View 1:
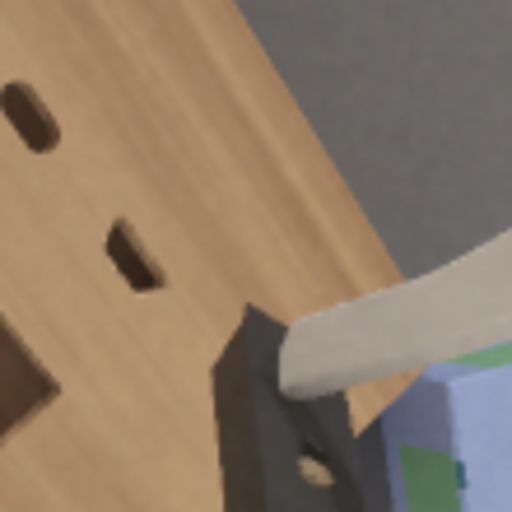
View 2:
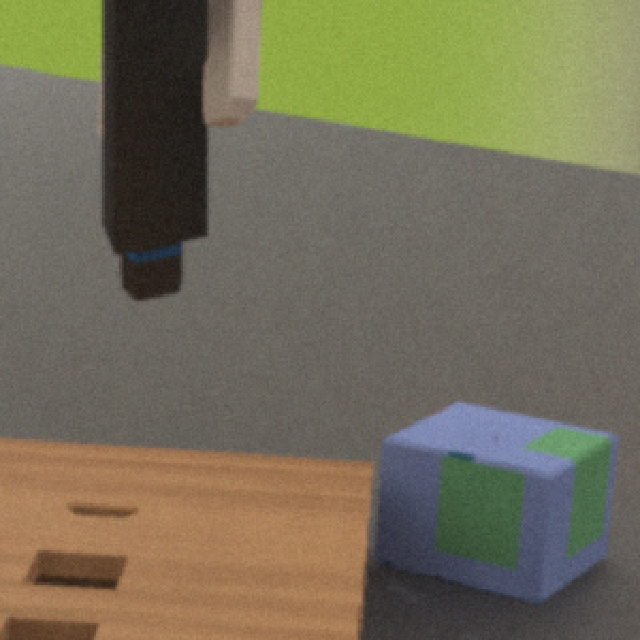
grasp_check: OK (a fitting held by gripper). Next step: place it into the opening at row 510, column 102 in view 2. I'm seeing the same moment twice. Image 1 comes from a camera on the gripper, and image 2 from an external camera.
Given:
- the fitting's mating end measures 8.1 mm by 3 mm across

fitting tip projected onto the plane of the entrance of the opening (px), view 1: (152, 320)
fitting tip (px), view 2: (155, 289)
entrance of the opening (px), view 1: (133, 260)
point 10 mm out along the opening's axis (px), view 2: (103, 437)
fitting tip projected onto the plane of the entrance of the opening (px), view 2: (149, 520)
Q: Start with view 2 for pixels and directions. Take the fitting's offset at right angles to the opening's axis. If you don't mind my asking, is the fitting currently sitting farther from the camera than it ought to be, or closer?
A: closer
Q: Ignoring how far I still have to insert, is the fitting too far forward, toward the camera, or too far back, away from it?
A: It's too far forward.
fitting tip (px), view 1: (272, 333)
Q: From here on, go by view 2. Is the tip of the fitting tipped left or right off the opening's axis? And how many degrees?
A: 1° right
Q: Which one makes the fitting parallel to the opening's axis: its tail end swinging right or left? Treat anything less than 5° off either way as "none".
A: none
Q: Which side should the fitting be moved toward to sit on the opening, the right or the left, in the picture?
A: left
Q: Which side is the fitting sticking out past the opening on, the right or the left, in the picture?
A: right
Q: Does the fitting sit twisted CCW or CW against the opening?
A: It sits twisted 24° CCW.
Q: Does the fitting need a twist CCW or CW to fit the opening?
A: It needs a 24° twist CW.
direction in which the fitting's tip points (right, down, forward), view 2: [-0.02, 0.63, 0.78]
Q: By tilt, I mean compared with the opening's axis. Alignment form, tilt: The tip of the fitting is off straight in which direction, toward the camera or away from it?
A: The tip is off straight by 31° away from the camera.
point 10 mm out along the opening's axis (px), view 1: (168, 262)
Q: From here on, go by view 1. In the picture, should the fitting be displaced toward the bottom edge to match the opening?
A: No
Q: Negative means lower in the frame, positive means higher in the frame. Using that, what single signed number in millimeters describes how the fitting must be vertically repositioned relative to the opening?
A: +6.4 mm
